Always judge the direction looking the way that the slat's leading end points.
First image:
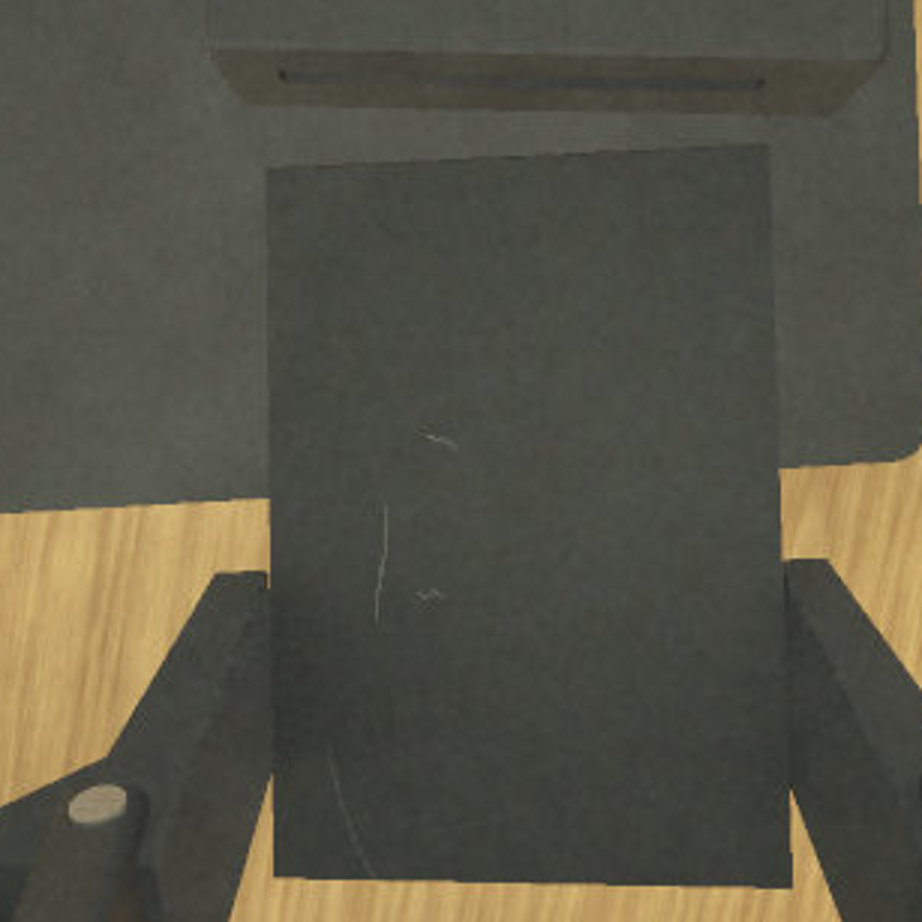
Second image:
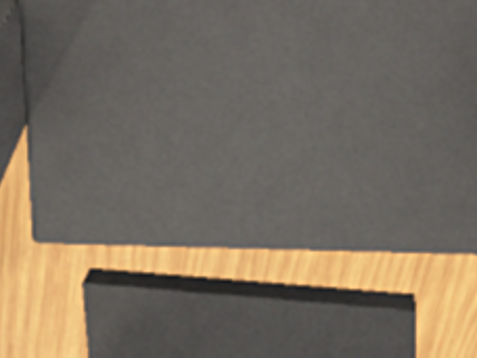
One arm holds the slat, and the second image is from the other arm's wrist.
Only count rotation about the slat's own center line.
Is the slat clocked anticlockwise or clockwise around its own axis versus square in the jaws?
anticlockwise
